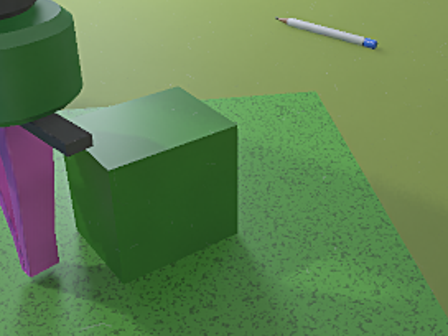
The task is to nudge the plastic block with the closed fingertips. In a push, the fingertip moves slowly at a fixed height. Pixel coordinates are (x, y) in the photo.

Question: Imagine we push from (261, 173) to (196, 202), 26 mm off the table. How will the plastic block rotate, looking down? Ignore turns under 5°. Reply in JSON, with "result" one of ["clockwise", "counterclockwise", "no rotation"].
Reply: {"result": "clockwise"}
